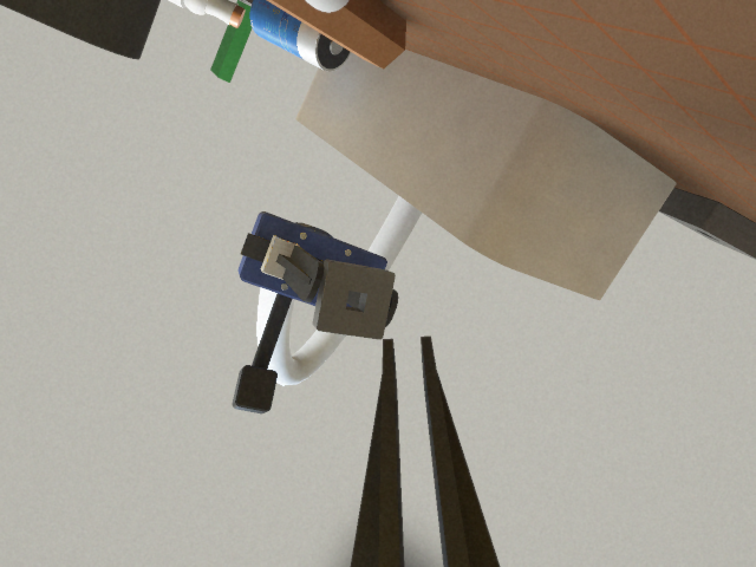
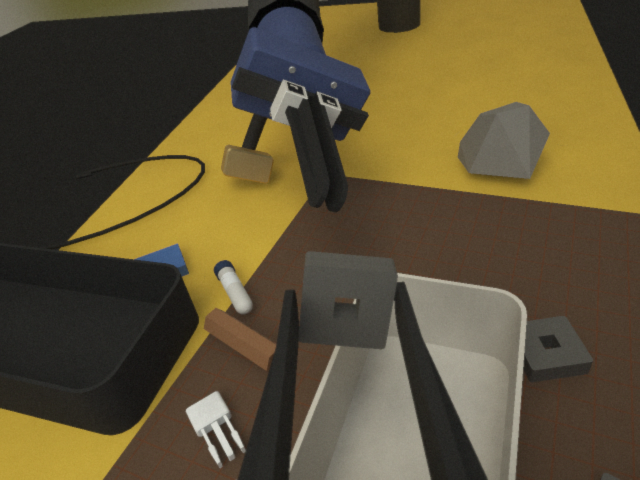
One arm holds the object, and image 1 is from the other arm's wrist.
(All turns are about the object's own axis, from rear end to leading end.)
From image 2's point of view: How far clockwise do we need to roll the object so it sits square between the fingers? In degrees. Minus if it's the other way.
-10.0
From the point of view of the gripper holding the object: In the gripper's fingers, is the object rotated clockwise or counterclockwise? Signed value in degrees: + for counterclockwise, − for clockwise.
-10.0
